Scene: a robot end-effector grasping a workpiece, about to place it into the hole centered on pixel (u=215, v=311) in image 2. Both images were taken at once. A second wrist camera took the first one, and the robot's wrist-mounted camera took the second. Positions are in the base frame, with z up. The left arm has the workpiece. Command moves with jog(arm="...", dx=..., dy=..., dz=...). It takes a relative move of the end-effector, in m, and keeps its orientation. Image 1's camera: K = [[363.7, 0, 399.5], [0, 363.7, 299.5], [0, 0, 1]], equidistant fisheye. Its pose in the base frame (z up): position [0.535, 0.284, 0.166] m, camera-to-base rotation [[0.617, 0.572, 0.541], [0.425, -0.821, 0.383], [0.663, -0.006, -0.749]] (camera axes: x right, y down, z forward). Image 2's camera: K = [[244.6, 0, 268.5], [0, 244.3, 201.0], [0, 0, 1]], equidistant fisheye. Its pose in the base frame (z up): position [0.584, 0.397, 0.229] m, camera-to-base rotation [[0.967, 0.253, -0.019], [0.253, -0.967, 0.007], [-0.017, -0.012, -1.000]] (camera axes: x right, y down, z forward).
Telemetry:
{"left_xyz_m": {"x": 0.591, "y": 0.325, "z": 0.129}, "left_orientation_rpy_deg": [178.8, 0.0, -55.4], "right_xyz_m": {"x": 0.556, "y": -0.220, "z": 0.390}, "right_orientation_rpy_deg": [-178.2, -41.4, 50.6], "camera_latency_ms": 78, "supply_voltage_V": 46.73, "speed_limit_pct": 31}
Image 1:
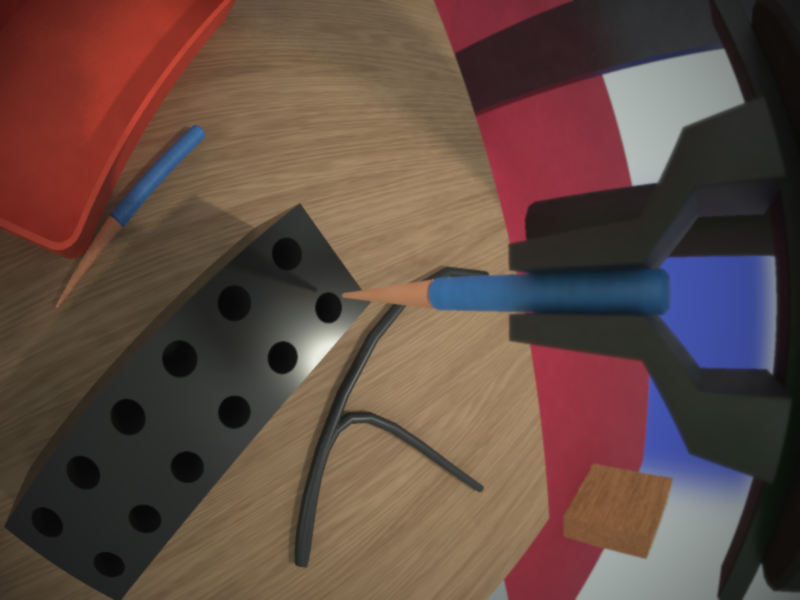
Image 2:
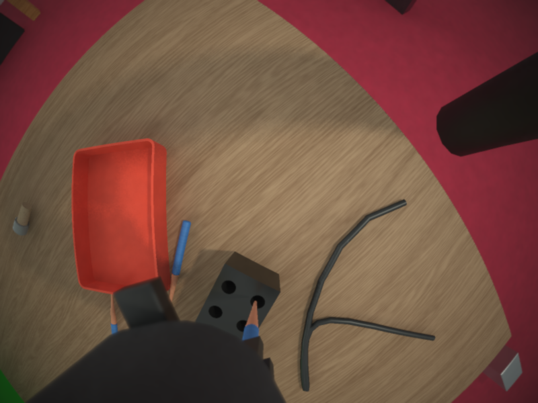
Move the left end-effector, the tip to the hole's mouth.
jog(arm="left", dx=-0.028, dy=-0.023, dz=-0.010)
